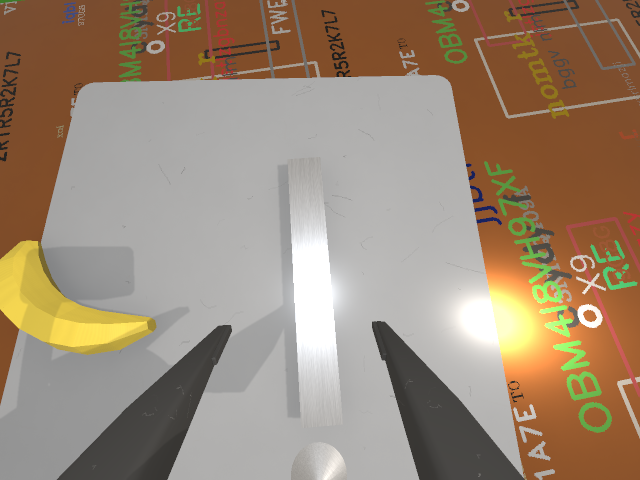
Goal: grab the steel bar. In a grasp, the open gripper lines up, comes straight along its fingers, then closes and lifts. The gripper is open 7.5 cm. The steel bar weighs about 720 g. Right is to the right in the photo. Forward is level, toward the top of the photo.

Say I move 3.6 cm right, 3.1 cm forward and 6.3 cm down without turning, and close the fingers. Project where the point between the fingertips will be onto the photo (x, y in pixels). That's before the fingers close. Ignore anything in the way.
[352, 277]

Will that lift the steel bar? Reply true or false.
false

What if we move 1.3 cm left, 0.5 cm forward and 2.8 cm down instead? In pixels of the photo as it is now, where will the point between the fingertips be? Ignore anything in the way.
[284, 312]

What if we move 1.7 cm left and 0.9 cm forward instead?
[270, 308]
